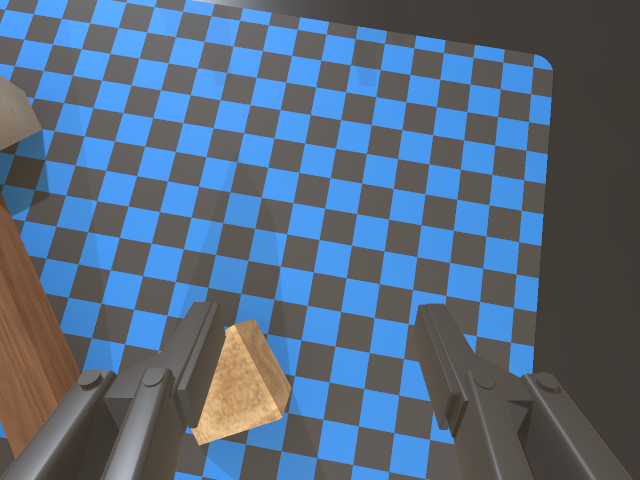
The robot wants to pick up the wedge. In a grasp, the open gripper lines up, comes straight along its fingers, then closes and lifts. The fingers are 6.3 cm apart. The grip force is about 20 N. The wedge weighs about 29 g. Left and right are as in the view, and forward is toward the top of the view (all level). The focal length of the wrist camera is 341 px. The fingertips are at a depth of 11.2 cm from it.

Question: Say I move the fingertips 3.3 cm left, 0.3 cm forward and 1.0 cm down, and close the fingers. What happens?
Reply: The fingers miss it, and close on air.
